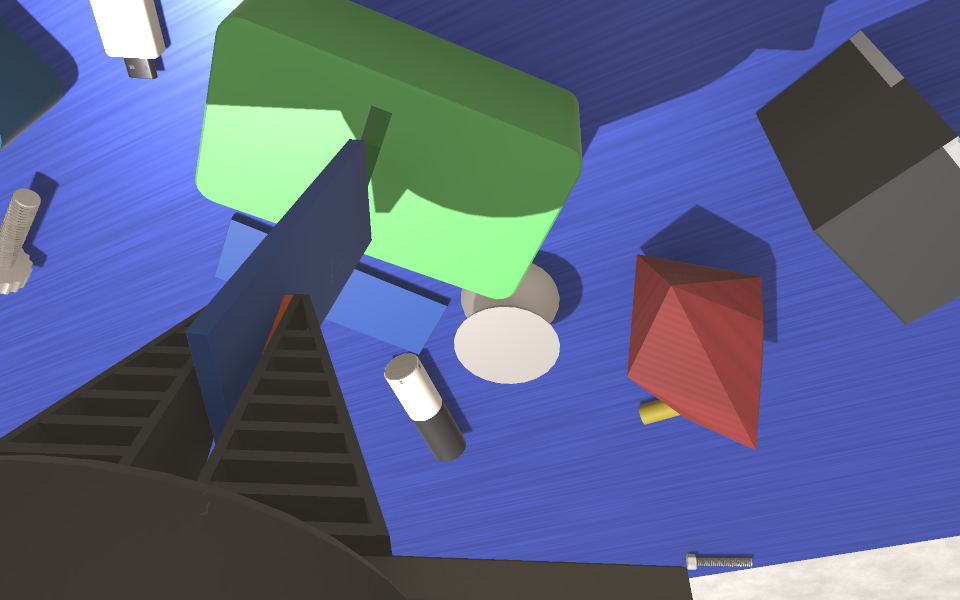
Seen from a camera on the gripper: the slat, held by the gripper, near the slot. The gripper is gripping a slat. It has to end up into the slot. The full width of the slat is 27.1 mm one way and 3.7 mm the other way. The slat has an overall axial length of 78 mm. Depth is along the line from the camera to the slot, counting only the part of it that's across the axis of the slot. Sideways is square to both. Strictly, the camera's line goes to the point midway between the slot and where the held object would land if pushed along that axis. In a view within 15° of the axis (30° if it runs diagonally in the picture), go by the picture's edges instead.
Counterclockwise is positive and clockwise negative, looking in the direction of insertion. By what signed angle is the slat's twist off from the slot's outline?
+21°
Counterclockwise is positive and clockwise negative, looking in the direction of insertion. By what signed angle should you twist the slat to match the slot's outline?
-21°
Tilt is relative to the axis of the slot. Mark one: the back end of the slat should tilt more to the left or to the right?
right
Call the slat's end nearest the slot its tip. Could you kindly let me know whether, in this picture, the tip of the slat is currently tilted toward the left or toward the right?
The tip is tilted toward the right.
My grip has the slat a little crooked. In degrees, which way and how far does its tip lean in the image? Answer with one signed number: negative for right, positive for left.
-7°
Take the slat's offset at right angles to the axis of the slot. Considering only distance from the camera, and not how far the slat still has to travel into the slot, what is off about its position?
It is too far from the camera
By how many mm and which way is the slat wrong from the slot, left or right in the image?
1.8 mm right
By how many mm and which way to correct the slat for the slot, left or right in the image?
1.8 mm left
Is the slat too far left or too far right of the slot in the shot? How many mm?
Right, 1.8 mm
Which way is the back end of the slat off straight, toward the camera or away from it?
Toward the camera, by 3°.
